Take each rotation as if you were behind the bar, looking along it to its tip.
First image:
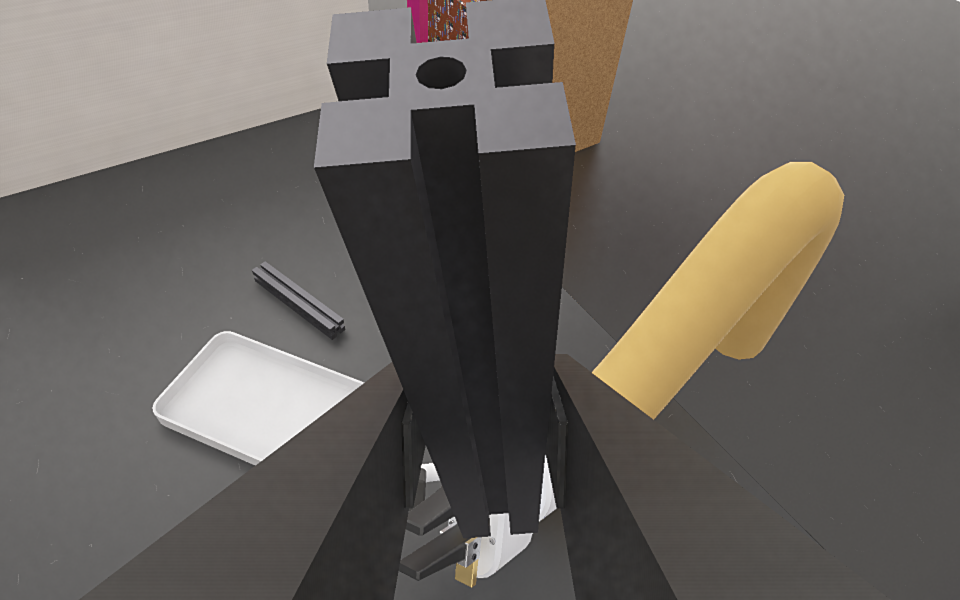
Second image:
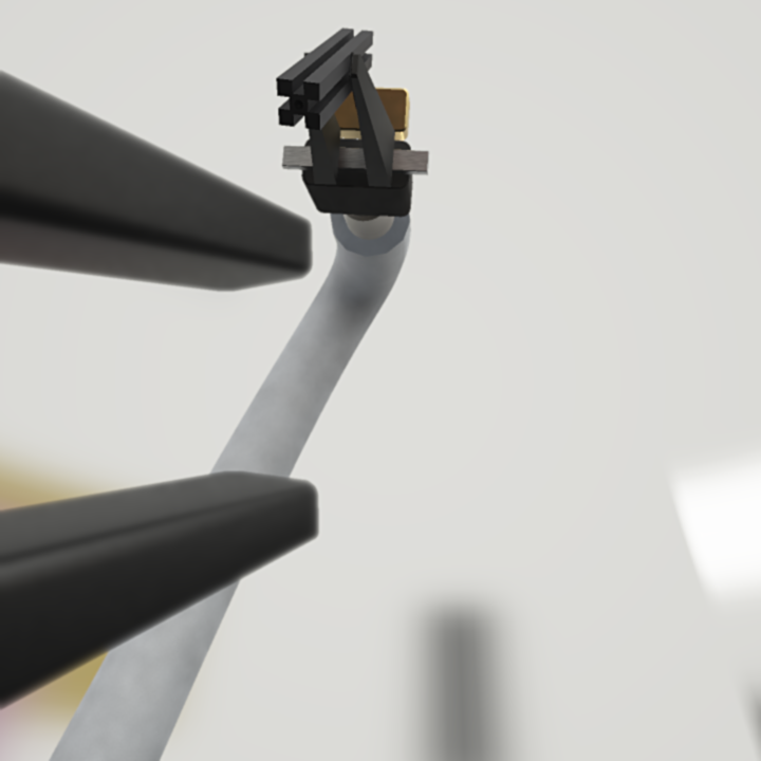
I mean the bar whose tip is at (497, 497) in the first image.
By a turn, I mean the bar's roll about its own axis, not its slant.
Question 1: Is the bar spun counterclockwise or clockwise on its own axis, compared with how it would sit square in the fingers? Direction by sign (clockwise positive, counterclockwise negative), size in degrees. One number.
-4
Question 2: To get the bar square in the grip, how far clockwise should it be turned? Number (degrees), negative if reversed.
4
